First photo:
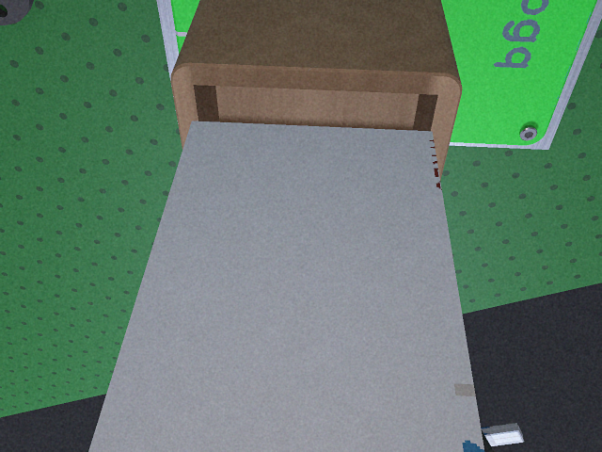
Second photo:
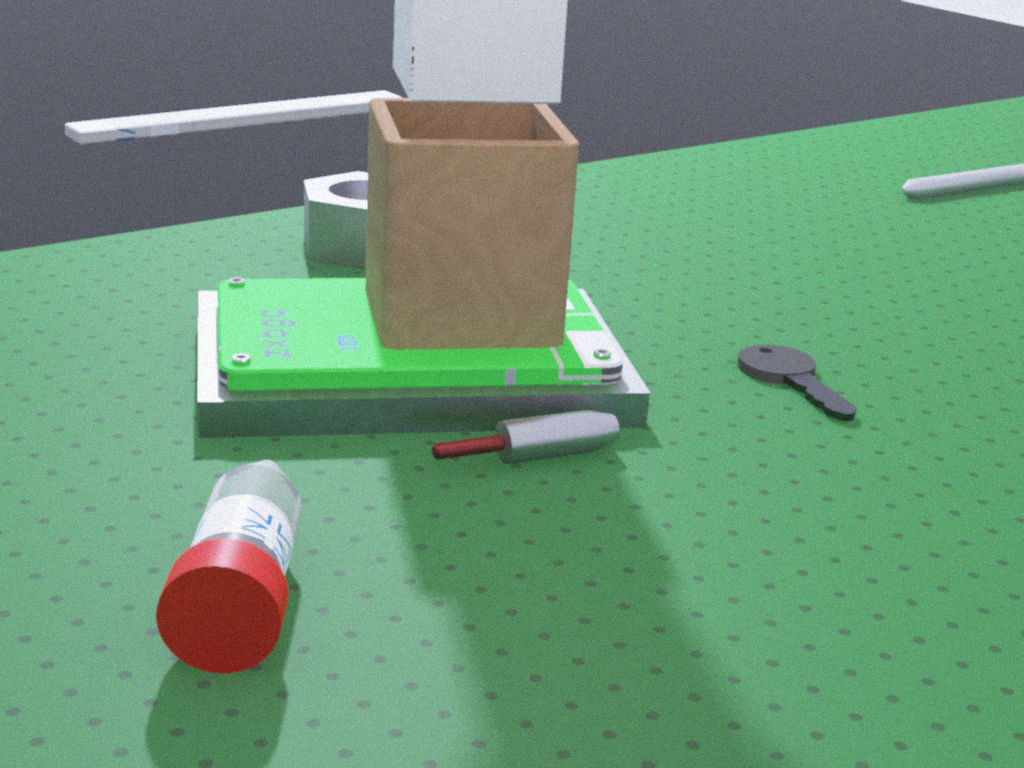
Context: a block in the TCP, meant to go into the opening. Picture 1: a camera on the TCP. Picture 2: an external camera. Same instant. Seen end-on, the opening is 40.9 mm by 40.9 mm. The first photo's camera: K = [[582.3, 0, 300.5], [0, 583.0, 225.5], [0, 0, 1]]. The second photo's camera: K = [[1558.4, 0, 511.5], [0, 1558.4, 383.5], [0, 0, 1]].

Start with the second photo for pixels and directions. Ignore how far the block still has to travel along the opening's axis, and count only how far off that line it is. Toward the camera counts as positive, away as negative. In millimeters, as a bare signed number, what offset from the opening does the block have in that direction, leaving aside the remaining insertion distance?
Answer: 1.4
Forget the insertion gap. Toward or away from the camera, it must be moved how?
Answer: Away from the camera
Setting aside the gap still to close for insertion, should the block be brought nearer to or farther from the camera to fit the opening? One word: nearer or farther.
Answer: farther
